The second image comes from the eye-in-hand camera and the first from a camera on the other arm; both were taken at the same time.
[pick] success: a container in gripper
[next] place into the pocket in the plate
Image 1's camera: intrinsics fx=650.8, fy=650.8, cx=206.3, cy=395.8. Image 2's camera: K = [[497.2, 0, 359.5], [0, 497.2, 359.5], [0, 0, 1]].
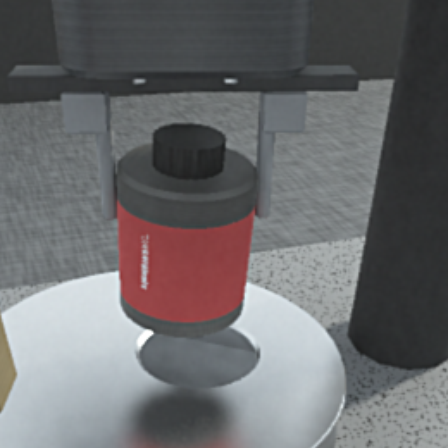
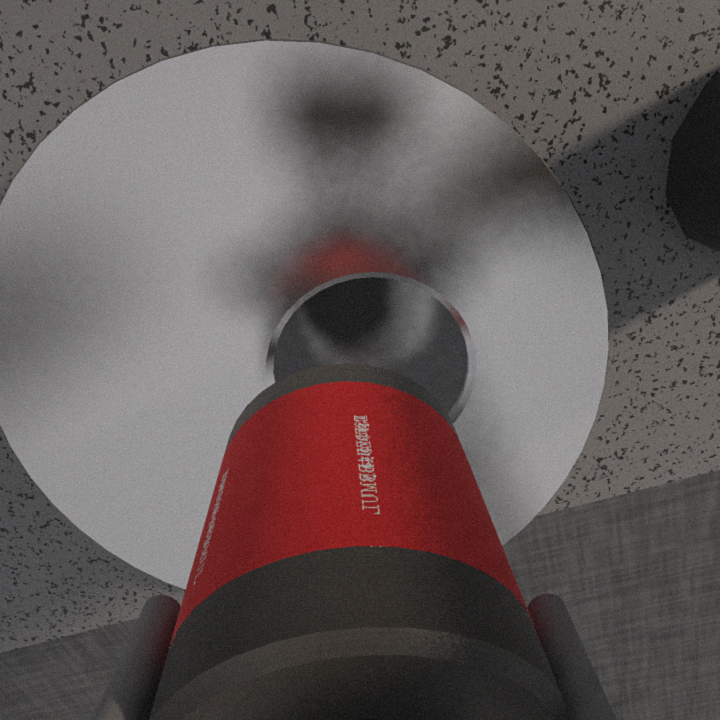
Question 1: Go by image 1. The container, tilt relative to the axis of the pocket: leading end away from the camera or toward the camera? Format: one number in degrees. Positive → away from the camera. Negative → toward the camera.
2
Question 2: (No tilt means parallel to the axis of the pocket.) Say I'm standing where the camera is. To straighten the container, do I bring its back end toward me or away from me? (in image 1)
Away
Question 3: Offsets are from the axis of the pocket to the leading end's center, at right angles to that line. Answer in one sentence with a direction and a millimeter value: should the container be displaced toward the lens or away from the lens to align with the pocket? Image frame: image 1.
It should be displaced 8.6 mm away from the lens.
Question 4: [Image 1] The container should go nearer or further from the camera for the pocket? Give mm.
Further, 8.6 mm.
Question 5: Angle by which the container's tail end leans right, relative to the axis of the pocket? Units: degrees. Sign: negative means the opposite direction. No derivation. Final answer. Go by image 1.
2
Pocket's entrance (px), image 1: x=198, y=349
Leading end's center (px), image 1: x=181, y=303
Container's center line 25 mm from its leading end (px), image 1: x=183, y=258
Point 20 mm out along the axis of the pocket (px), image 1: x=198, y=317
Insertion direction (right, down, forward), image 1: [-0.03, 0.78, 0.63]
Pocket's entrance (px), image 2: x=371, y=374
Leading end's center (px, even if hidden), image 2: x=343, y=461
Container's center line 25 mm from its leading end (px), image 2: x=347, y=535
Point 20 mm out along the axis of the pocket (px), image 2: x=375, y=407
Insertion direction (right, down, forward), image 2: [-0.03, -0.42, 0.91]
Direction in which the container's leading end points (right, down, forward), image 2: [-0.06, -0.46, 0.89]
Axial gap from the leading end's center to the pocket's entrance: 33.0 mm
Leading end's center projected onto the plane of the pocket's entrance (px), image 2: x=344, y=398
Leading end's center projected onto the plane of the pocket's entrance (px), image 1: x=181, y=359
